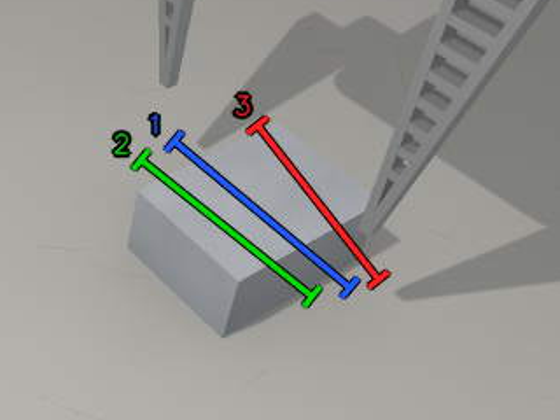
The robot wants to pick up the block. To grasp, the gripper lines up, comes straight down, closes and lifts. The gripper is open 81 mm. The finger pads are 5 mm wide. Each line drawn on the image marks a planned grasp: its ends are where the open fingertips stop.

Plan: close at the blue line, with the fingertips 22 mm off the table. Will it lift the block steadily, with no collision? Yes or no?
Yes
